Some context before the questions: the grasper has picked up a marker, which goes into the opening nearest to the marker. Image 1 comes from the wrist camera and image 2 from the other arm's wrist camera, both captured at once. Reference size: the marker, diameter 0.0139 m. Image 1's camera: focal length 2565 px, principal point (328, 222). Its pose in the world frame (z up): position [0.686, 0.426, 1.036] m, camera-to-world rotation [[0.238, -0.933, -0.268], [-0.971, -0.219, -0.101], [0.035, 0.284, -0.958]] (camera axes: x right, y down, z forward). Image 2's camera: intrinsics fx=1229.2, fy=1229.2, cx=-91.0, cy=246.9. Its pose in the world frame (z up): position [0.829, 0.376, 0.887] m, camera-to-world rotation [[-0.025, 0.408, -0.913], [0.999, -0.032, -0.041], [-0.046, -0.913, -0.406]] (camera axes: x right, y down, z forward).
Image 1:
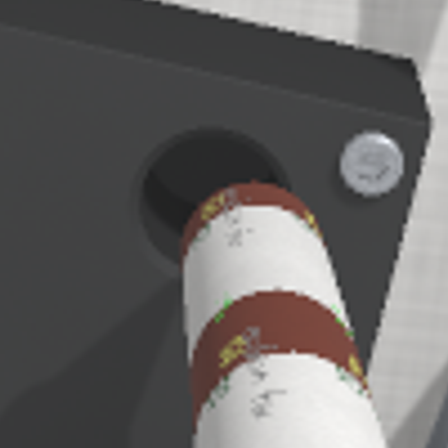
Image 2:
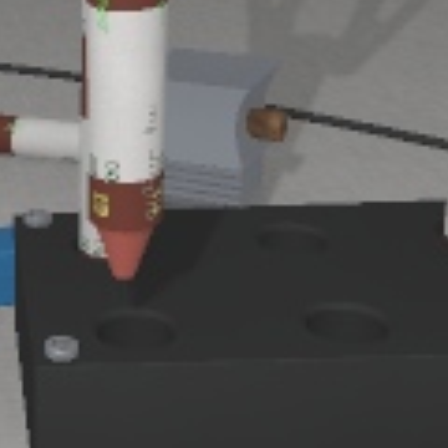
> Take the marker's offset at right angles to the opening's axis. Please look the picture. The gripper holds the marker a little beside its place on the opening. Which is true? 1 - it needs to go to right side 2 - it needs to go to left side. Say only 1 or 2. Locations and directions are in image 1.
2

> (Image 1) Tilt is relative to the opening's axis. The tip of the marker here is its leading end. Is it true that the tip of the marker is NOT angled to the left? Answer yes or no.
no

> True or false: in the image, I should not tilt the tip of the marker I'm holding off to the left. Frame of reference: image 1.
True

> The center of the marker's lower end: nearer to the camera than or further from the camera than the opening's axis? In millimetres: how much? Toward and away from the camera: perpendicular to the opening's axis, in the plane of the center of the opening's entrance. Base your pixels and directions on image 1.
2.1 mm nearer

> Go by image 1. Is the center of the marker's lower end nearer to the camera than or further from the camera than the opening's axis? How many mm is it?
2.1 mm nearer

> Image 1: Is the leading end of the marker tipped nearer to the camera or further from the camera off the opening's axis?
Further

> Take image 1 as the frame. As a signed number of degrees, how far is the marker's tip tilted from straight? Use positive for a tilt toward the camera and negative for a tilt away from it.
-4°
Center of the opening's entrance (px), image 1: (211, 208)
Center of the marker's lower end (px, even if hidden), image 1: (245, 213)
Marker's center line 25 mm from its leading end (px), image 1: (256, 272)
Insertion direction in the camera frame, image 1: [-0.04, -0.28, 0.96]
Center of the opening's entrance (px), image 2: (135, 328)
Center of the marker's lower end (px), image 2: (123, 292)
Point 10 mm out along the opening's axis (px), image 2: (137, 282)
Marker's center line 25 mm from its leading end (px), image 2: (125, 175)
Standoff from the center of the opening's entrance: 9.4 mm
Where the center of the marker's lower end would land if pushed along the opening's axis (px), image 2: (122, 335)
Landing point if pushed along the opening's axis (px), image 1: (244, 189)

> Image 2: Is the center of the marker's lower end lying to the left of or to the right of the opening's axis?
Left
